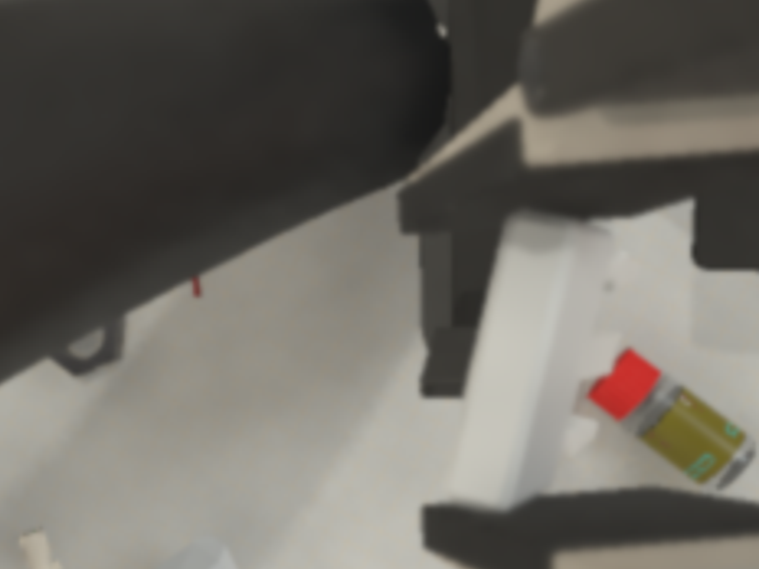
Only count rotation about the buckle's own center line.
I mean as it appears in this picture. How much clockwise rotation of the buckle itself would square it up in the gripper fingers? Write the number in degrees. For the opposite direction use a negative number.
-18
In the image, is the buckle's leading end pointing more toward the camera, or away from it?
Away
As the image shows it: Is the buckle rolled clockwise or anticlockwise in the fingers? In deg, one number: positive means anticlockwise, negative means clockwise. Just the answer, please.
-18
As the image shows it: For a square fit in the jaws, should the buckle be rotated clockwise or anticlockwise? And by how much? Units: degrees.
Anticlockwise, 18°
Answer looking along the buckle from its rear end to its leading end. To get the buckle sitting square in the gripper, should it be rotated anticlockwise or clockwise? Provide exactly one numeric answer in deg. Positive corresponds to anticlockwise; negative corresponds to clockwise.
18
